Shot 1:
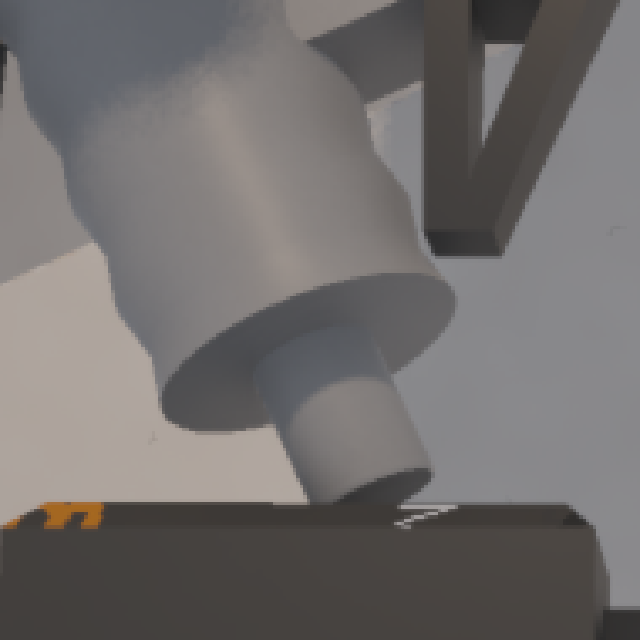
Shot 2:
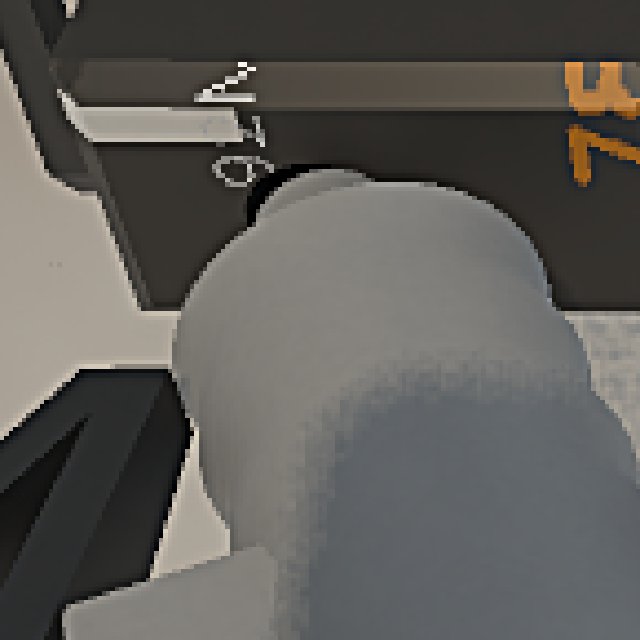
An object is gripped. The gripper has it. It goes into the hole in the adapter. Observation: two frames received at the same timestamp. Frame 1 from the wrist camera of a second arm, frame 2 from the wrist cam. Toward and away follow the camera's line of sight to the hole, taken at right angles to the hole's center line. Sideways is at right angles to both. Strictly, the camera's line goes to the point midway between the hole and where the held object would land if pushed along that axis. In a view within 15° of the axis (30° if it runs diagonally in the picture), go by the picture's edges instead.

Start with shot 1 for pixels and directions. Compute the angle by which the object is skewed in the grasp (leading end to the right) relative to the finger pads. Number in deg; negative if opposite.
+26
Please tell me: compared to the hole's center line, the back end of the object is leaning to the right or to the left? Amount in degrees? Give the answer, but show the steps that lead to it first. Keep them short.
Leading end at (377,497)
30 mm back along its center line: (202,116)
If it were straight, that would be at (389,78)
The difference has a component of 188.1 px to the left
At about 14.79 px/mm, that's 188.1 / 14.79 = 12.7 mm
Its back end leans asin(12.7 / 30) = 25° that way, so its leading end points to the right
=> left, 25°
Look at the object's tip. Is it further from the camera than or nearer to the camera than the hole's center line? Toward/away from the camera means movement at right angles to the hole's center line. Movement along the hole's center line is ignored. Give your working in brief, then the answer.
Shot 1: leading end at (377,497), hole at (394,529)
Shot 2: leading end at (324,225), hole at (322,223)
Let g be the gap along the axis, d the offset away from shot 1's camera, and s the offset to the right in shot 1
s ≈ -1.2 mm
In shot 1 it looks 2.1 mm out along the axis: 0.98 g - 0.19 d = 2.1
In shot 2 it looks 0.1 mm out along the axis: 0.69 g + 0.58 d + 0.43 s = 0.1
Solving: g = 1.9 mm, d = -1.2 mm
=> nearer
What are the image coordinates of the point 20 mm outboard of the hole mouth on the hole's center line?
(401,248)
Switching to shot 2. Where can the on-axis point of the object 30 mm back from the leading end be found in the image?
(461,576)
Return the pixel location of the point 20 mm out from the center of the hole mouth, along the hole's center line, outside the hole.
(241,464)
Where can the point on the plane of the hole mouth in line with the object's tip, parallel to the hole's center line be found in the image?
(331,205)
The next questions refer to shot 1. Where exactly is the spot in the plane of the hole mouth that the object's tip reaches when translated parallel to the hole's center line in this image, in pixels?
(376,525)
